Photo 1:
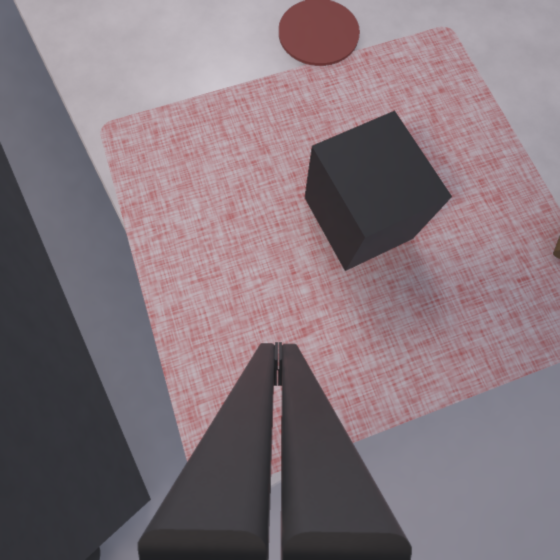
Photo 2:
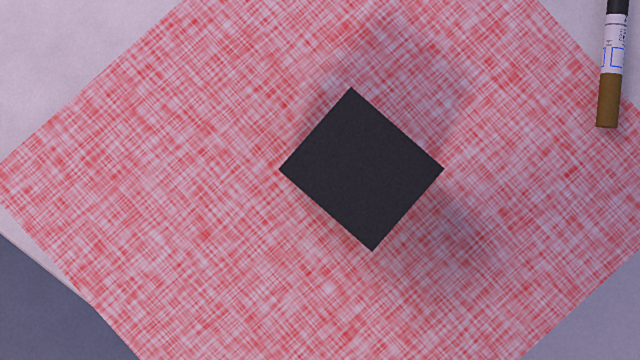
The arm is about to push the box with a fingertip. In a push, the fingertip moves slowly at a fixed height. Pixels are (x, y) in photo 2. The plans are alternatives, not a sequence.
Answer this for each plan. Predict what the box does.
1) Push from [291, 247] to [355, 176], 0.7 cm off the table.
It slides along with almost no turn.
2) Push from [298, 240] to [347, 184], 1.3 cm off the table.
It slides along with almost no turn.
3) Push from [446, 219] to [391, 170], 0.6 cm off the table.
It slides, and turns counterclockwise by about 10° (seen from above).
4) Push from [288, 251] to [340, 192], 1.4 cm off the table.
It slides along with almost no turn.
